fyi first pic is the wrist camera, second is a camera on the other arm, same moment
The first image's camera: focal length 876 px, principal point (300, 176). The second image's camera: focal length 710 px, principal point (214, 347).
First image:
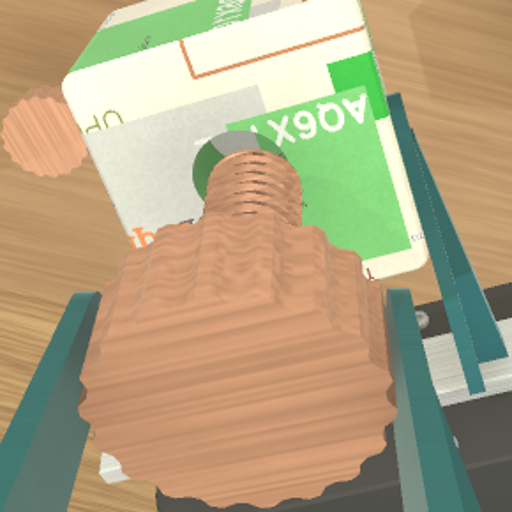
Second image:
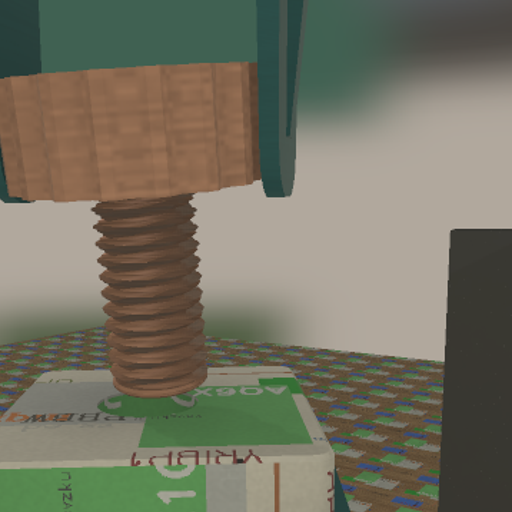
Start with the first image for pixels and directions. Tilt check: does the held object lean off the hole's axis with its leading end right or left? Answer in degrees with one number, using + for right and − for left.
-1

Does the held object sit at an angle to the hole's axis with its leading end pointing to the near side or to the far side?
near side

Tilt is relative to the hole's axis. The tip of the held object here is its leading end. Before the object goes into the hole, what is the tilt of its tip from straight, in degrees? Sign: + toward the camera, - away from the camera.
+8°

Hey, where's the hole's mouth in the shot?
(241, 175)

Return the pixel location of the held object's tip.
(254, 186)

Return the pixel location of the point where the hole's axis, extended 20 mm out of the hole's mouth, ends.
(233, 235)

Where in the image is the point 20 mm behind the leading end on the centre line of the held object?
(248, 266)

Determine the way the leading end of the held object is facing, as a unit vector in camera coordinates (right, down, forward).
[0.00, -0.57, 0.82]

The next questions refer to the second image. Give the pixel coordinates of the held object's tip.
(160, 380)

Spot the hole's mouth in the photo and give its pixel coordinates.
(147, 402)

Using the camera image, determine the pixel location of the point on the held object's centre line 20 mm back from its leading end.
(149, 259)

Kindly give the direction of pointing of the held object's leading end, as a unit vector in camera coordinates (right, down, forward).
[0.06, 0.94, 0.34]

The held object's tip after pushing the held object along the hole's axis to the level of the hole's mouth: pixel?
(161, 403)

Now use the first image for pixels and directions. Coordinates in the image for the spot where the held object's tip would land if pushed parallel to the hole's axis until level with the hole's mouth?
(255, 176)

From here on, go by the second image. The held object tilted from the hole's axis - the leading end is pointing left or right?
right

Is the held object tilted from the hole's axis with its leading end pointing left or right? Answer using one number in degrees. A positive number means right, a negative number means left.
3
